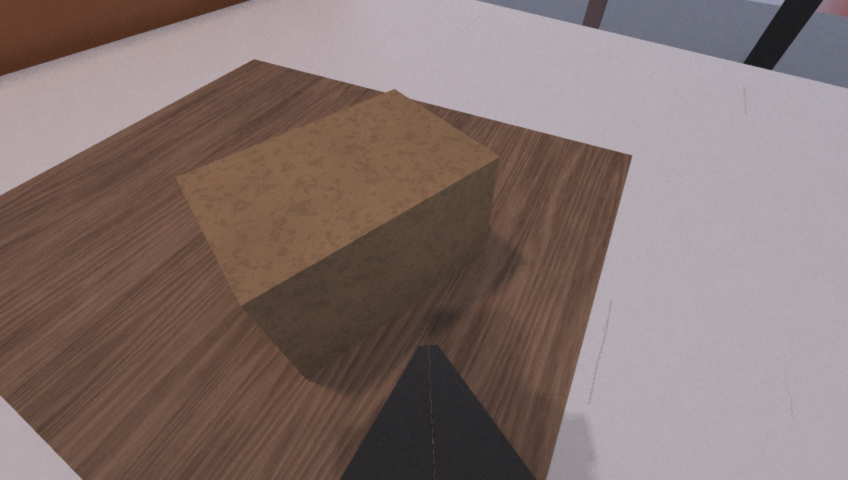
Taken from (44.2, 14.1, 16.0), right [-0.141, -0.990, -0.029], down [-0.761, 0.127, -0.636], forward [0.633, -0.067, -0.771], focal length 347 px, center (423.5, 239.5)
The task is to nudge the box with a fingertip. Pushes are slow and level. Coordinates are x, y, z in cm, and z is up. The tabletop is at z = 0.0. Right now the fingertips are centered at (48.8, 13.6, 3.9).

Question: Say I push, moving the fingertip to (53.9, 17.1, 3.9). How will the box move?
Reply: It slides, and turns clockwise by about 15° (seen from above).
